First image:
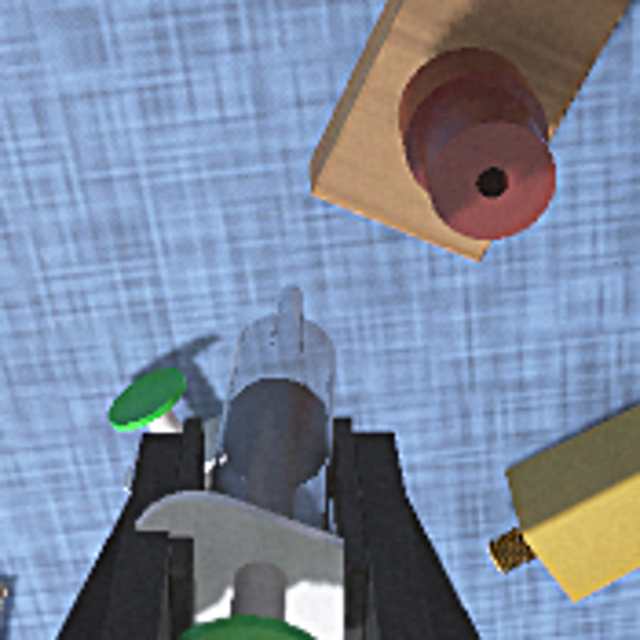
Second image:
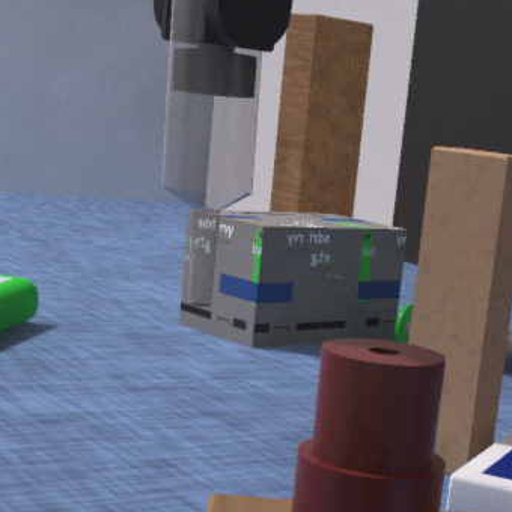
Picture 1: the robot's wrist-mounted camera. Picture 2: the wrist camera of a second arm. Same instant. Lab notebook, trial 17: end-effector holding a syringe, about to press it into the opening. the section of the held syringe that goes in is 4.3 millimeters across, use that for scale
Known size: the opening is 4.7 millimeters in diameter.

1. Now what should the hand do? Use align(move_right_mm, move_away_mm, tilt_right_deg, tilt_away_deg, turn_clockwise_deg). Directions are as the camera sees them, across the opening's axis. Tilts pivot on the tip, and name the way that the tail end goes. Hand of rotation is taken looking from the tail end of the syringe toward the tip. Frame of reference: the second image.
align(28.6, -18.1, 1, -3, 0)
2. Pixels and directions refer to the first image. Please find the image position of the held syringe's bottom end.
[291, 295]
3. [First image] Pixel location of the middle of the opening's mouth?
[492, 182]
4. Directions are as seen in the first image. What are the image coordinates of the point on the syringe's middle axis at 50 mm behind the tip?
[269, 506]
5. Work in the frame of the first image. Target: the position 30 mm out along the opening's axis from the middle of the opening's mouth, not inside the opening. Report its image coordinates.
[530, 279]
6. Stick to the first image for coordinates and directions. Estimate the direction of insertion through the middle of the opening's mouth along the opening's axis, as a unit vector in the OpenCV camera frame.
[-0.03, -0.49, 0.87]
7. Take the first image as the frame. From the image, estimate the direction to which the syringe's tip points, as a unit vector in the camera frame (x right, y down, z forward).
[0.02, -0.49, 0.87]
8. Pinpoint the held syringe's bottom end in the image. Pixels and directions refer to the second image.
[199, 304]
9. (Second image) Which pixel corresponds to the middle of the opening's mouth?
[384, 351]
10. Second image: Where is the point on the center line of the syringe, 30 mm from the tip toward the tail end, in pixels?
[212, 112]
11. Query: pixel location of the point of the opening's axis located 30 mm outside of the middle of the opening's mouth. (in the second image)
[408, 144]
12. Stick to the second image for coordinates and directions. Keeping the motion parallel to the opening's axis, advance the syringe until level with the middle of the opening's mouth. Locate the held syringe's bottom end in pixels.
[199, 310]
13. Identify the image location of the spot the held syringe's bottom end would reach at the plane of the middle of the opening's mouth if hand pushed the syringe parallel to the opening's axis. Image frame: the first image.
[291, 293]
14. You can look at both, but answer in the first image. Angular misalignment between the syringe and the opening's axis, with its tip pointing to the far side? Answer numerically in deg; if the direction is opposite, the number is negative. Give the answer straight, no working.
+1
